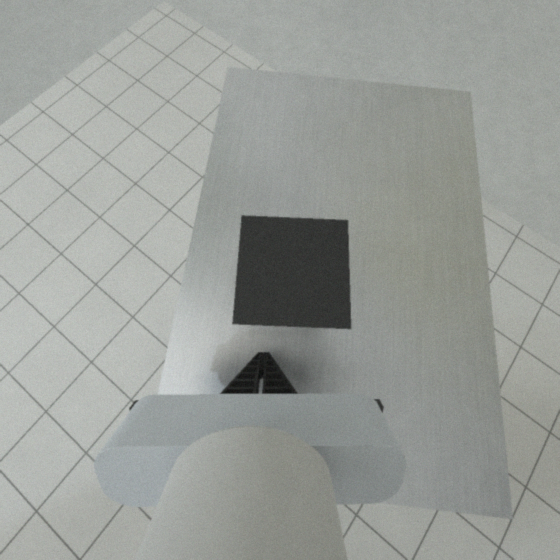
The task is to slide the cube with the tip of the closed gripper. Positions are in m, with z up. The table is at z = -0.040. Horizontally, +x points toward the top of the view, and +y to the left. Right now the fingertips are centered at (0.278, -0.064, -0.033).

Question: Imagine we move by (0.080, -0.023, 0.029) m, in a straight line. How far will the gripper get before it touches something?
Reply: About 0.022 m

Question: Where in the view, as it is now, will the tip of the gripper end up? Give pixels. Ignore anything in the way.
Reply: (294, 244)

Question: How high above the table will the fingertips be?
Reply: 0.037 m

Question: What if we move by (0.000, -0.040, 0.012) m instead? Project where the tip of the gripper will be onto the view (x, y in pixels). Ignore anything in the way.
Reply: (318, 359)

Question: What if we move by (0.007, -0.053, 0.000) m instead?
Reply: (331, 346)

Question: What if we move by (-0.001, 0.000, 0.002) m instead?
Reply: (263, 358)

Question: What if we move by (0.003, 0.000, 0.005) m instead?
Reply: (263, 354)

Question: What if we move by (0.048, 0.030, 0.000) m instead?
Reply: (227, 294)
